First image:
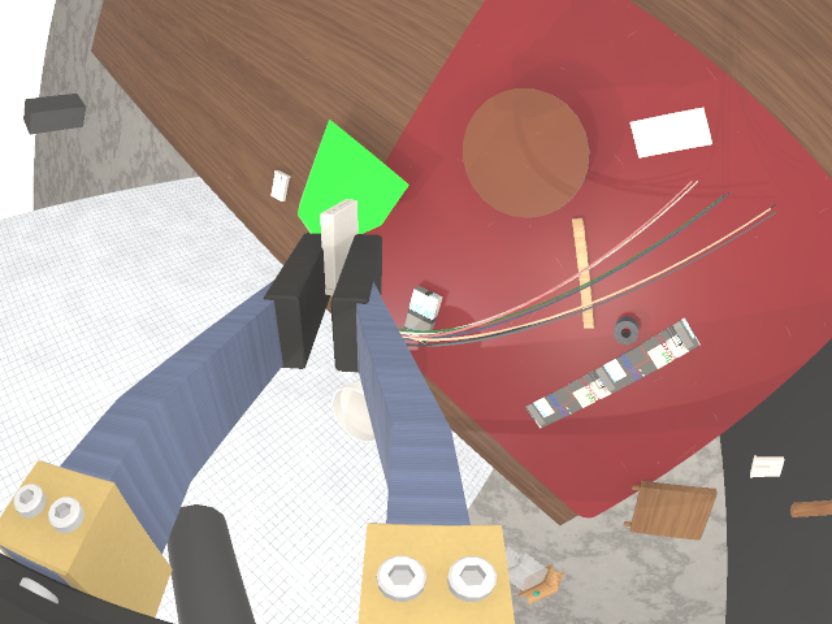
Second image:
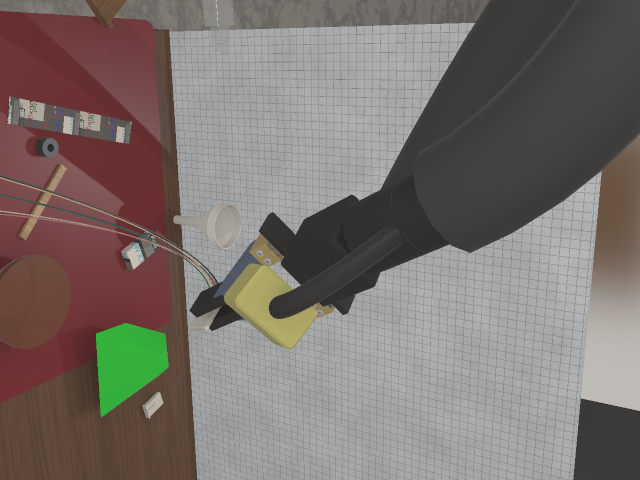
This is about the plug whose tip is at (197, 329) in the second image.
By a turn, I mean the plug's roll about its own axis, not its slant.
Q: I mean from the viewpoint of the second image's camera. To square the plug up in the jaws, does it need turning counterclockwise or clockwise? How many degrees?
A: counterclockwise, 19°
